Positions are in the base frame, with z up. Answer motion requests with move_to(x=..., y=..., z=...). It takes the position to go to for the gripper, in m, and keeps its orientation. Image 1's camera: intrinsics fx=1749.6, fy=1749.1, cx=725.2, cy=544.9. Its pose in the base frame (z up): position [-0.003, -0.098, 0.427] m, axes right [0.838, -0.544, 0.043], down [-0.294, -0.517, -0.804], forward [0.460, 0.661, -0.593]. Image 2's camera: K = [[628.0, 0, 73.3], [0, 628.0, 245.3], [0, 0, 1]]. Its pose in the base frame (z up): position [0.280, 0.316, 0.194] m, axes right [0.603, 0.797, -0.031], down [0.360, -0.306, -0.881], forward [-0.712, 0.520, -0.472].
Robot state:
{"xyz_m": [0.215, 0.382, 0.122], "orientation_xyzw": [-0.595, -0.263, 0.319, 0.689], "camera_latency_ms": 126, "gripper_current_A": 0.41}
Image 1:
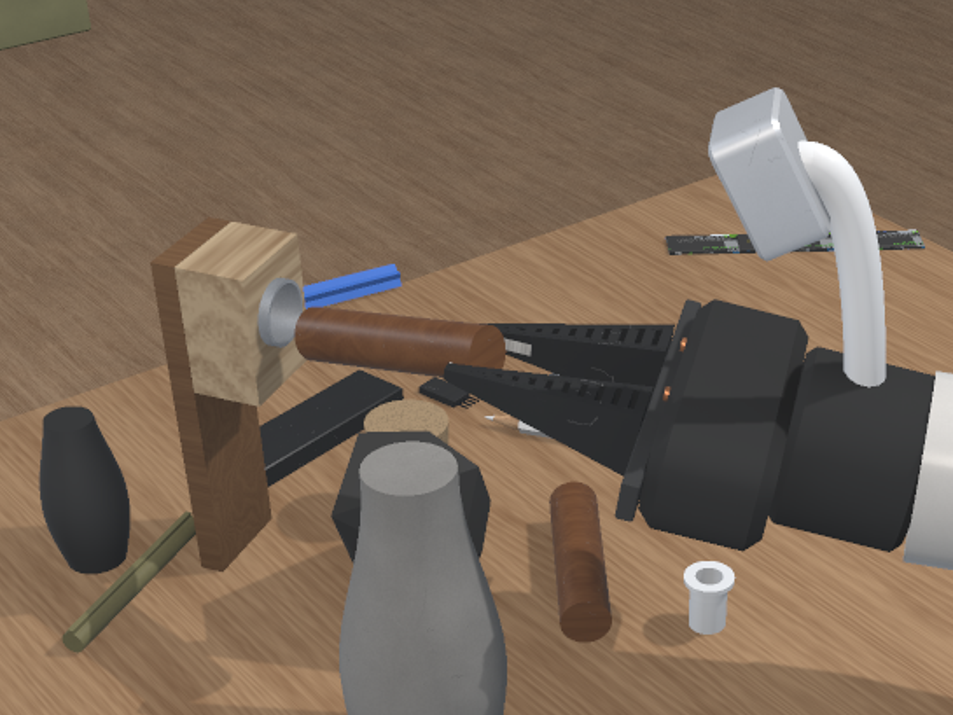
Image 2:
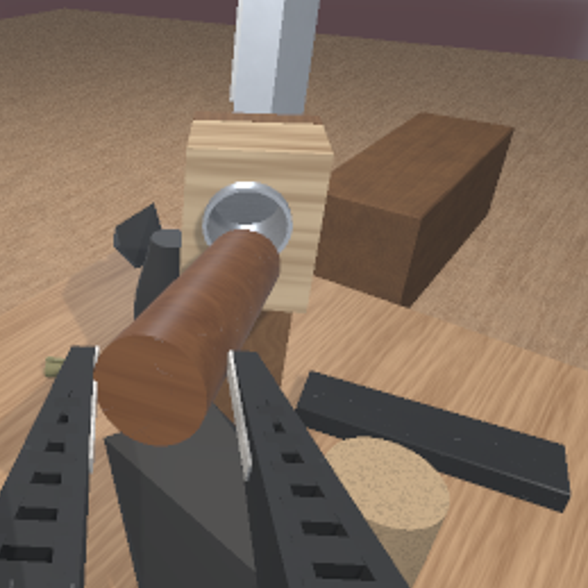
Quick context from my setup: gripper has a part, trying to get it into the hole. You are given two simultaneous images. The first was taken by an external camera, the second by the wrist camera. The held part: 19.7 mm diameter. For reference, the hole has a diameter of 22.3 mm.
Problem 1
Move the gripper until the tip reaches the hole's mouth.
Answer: move_to(x=0.208, y=0.391, z=0.128)
